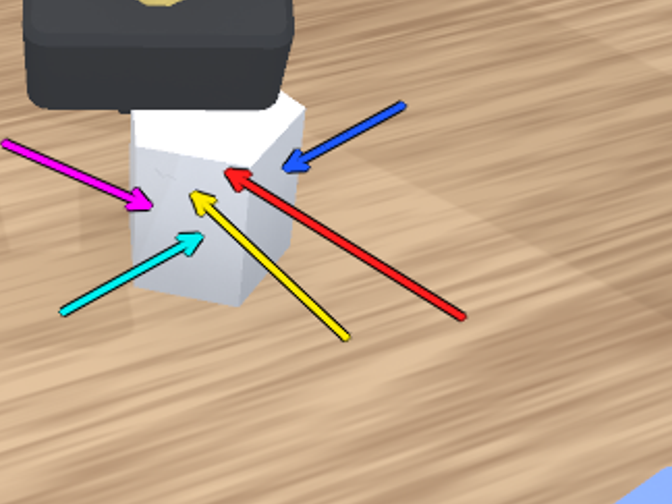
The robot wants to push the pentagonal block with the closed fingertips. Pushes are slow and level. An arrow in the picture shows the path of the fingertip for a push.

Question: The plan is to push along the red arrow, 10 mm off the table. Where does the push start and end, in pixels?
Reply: From (462, 317) to (229, 172)

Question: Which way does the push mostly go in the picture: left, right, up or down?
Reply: left

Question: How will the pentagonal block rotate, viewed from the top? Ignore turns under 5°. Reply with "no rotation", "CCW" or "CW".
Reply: CCW
